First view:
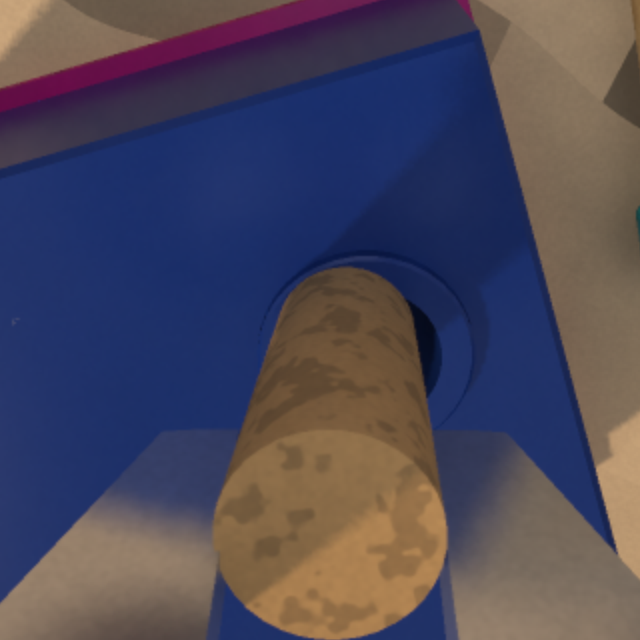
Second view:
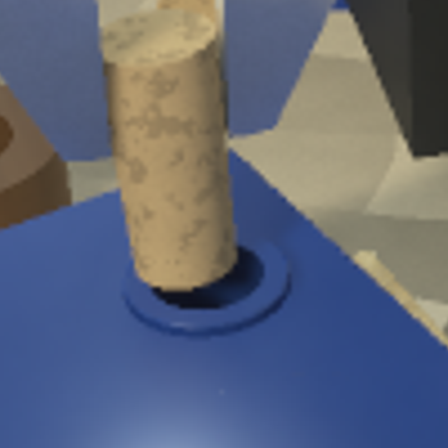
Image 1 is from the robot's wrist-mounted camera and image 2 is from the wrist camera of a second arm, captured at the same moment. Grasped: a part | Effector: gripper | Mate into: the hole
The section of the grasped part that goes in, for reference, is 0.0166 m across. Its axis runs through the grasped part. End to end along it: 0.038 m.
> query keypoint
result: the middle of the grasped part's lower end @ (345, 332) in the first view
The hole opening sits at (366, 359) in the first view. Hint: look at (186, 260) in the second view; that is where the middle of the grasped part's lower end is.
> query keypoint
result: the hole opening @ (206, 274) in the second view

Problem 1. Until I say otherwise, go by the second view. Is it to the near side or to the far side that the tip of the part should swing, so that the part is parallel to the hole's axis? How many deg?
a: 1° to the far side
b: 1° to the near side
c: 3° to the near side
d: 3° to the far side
d
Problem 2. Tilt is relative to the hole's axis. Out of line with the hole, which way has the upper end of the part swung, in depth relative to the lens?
Away from the lens
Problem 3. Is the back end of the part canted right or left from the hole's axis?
Left
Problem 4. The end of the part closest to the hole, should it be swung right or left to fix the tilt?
It should be swung left.
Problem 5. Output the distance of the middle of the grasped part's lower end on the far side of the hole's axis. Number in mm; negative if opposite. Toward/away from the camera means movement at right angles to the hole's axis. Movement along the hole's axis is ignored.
3.3
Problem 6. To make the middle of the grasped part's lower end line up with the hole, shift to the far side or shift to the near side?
Near side
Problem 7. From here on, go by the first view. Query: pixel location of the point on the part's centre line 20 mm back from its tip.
(338, 420)
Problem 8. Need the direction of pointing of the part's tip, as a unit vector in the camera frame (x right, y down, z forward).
[0.01, -0.21, 0.98]
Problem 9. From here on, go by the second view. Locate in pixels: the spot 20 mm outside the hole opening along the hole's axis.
(196, 162)
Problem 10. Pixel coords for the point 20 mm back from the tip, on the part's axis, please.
(169, 145)
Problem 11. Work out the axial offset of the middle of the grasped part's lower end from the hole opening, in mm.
0.6
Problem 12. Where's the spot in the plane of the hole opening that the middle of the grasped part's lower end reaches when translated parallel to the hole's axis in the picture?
(186, 263)
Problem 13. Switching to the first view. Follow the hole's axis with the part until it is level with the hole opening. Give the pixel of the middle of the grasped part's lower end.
(345, 329)
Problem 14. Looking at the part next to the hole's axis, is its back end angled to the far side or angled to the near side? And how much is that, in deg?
3° to the near side
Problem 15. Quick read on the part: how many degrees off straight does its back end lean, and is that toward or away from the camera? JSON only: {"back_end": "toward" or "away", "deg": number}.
{"back_end": "toward", "deg": 3}
